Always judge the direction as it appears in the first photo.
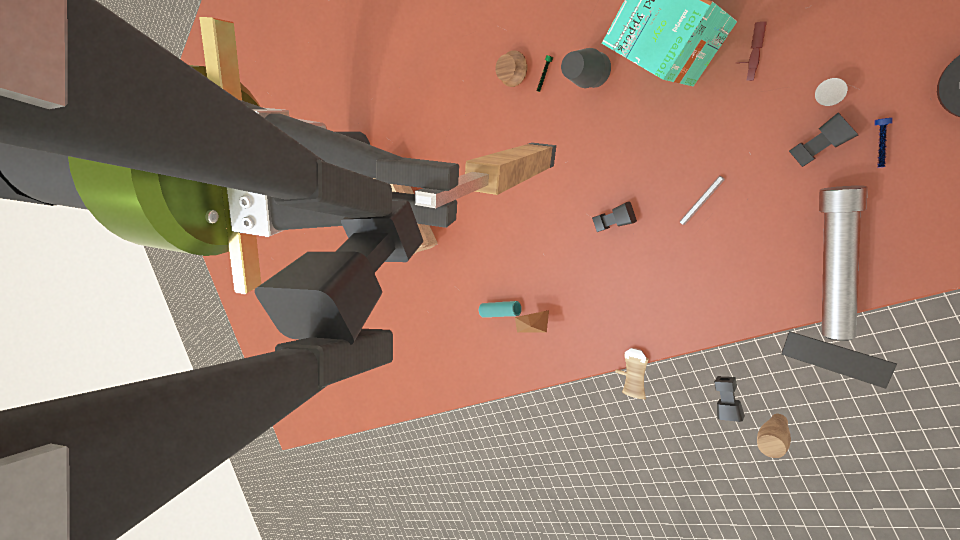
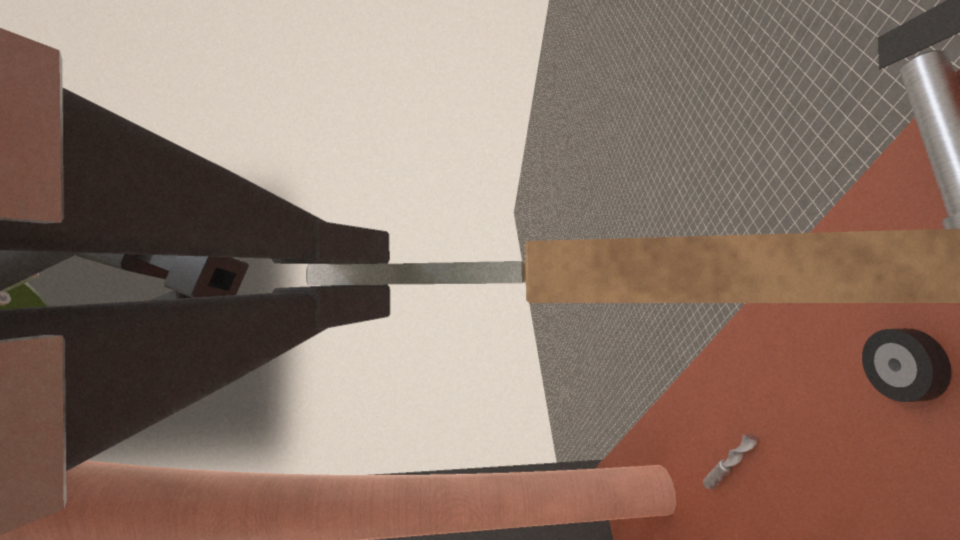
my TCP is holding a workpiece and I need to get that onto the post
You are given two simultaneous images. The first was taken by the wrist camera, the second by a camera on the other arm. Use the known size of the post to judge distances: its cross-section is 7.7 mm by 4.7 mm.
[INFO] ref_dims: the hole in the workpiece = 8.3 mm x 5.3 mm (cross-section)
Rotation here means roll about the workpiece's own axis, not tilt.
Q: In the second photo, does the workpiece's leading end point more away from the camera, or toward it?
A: toward

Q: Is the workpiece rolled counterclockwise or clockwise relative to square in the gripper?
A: clockwise
